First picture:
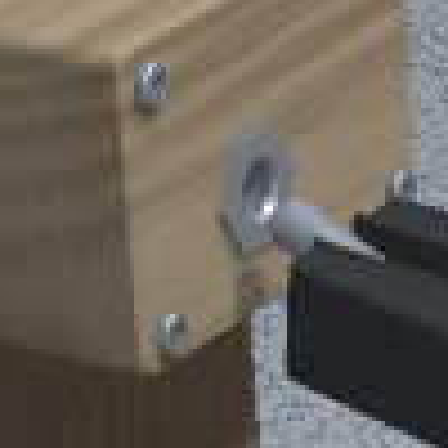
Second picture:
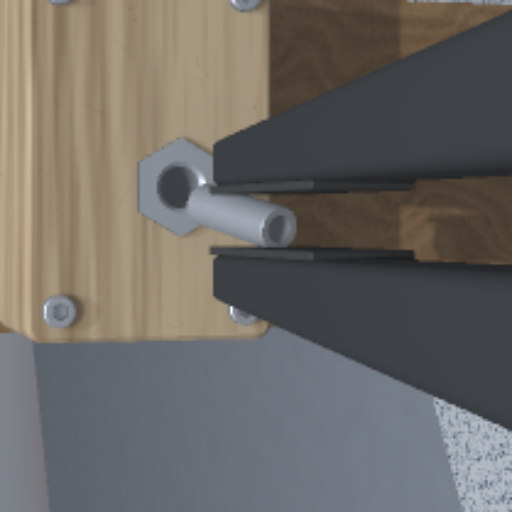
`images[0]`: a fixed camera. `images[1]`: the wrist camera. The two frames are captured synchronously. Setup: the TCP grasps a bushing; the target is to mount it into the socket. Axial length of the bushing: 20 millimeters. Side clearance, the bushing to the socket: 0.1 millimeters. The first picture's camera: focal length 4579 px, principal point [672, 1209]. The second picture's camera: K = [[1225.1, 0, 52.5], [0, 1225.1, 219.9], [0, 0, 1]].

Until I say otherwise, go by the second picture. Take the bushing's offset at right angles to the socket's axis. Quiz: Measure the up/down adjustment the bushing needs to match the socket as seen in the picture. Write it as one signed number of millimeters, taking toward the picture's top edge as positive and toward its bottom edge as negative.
+3 mm
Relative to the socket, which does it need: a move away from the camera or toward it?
toward
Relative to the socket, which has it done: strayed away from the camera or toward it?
away
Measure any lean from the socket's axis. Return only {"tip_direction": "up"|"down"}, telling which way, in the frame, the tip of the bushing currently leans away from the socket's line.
{"tip_direction": "up"}
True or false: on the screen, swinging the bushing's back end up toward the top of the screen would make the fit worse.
False
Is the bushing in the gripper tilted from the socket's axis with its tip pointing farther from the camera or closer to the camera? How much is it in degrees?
17° closer
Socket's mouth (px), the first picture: [260, 190]
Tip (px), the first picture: [290, 222]
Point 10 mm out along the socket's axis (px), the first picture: [323, 203]
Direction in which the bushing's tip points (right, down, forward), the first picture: [-0.72, -0.59, 0.37]
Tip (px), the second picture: [204, 204]
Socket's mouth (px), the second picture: [181, 187]
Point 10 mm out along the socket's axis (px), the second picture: [199, 185]
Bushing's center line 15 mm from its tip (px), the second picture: [258, 222]
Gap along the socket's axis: 7 mm
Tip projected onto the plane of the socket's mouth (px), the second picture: [192, 204]
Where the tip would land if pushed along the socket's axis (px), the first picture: [248, 213]
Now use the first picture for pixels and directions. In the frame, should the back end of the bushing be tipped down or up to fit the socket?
up
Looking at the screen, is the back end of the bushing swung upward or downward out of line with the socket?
downward
